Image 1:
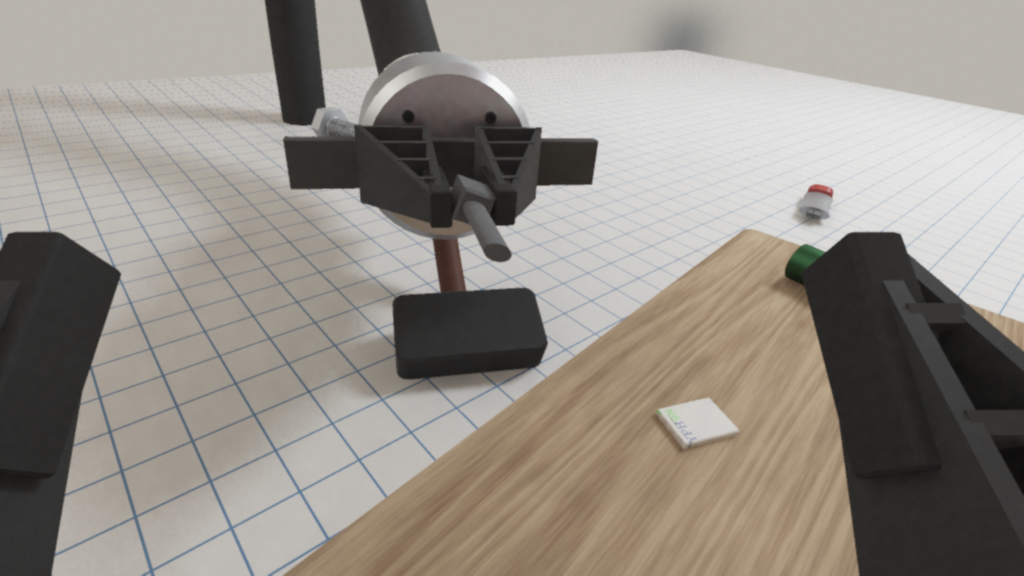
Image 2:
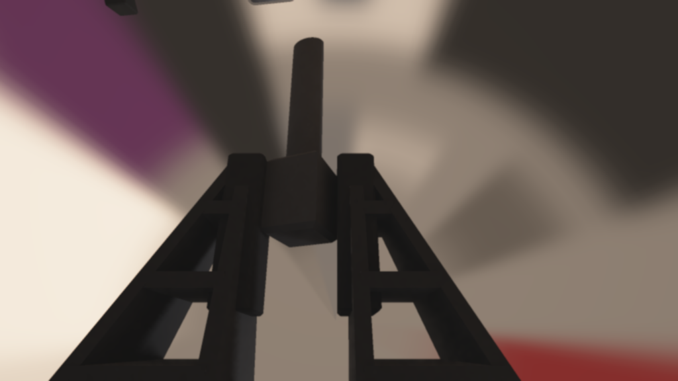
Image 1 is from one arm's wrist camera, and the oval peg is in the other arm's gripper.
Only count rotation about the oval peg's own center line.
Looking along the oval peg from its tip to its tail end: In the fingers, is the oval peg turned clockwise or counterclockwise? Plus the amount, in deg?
clockwise, 21°
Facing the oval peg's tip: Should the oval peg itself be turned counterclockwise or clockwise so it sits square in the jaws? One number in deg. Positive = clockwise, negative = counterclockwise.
-21
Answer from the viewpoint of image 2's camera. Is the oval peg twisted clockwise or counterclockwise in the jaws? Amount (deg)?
counterclockwise, 21°
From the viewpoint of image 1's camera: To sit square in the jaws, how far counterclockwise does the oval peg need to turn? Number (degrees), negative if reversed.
21
